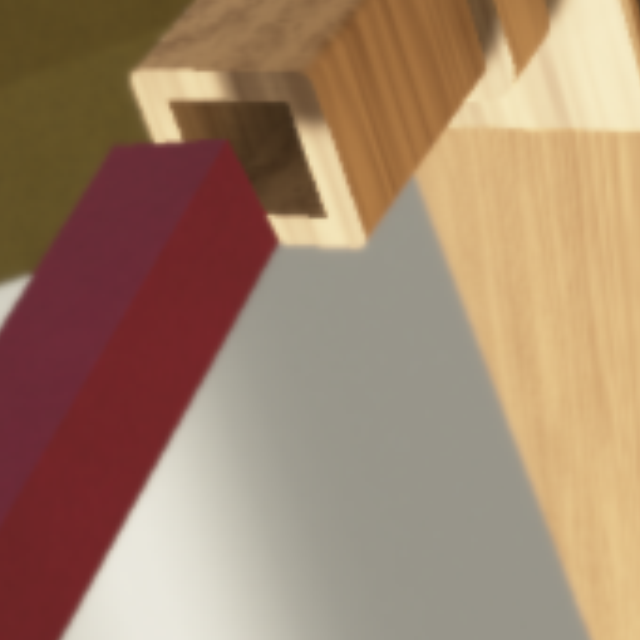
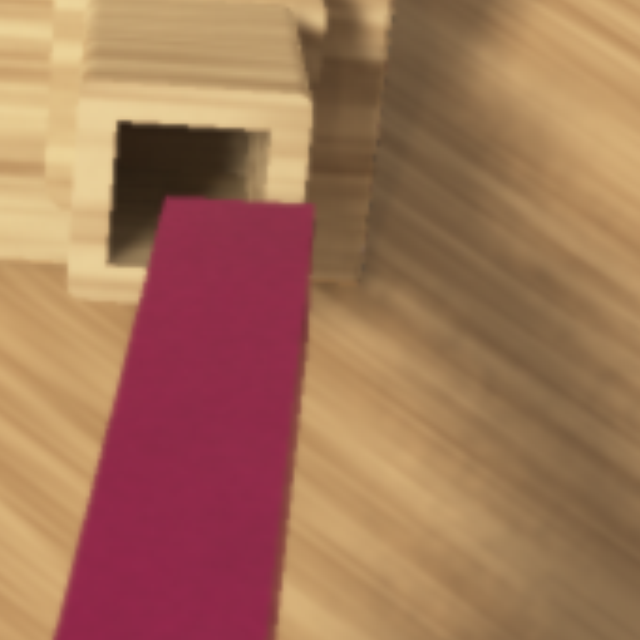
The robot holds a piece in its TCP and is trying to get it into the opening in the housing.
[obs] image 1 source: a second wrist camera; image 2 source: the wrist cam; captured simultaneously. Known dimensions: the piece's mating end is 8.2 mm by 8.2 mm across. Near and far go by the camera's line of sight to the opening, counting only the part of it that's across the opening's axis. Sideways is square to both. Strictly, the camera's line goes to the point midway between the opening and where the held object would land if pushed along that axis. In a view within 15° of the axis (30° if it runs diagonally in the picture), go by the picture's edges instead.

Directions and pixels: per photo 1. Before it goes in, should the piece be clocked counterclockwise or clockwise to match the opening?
clockwise

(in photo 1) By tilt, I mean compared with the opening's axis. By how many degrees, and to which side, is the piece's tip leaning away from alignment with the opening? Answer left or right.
6 degrees, left

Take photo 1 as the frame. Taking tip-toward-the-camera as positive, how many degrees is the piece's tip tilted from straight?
2 degrees

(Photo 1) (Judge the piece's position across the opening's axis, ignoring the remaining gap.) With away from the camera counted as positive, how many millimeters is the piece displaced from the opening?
-3 mm

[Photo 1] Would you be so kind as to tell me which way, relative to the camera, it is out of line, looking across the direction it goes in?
Toward the camera
